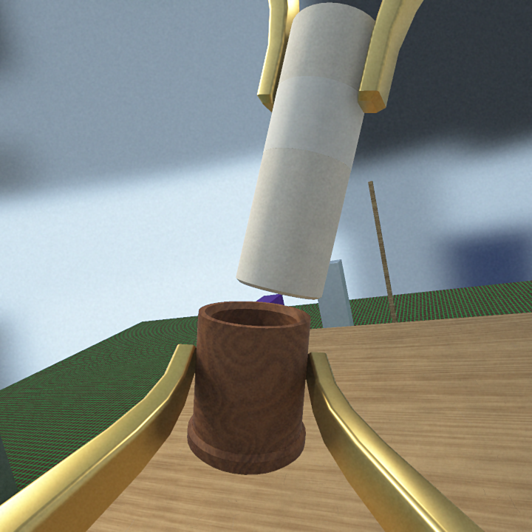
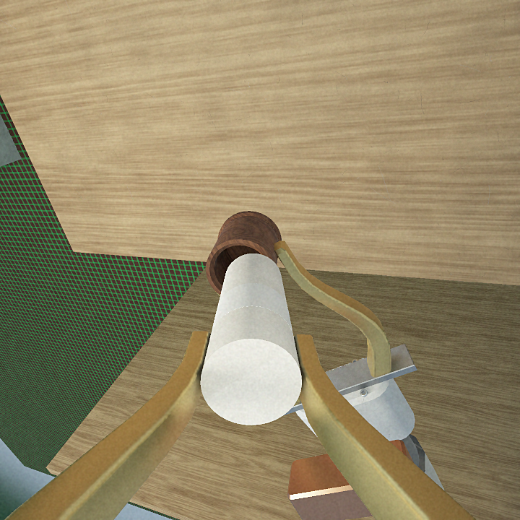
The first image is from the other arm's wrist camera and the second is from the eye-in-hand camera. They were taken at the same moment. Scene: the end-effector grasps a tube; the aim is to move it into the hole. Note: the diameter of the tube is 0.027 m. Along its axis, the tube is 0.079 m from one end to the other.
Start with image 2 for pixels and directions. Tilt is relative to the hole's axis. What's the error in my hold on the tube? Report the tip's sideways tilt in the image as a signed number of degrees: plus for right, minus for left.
-3.7°

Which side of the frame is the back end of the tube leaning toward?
Right

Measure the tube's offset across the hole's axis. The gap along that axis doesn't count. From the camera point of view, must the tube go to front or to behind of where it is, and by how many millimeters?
To behind, 2.2 mm

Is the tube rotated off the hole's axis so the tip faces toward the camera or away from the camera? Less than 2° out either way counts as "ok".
Away

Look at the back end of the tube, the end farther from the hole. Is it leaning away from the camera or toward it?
Toward it
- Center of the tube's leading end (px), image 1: [277, 289]
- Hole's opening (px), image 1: [254, 312]
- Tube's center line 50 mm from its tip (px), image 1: [314, 129]
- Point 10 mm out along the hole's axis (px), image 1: [257, 281]
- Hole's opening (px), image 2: [240, 272]
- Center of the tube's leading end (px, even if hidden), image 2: [253, 279]
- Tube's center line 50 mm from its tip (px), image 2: [252, 331]
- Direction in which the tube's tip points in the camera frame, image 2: [-0.01, -0.30, 0.95]
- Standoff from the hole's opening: 0.83 cm
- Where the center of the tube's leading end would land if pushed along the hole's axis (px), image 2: [255, 272]
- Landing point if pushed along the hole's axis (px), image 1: [275, 316]

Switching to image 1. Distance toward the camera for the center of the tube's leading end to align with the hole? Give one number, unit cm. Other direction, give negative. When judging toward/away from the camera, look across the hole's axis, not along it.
-0.30

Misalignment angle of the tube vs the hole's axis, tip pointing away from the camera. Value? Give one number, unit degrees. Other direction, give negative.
-4.1

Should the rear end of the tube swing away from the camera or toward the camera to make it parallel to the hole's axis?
Toward
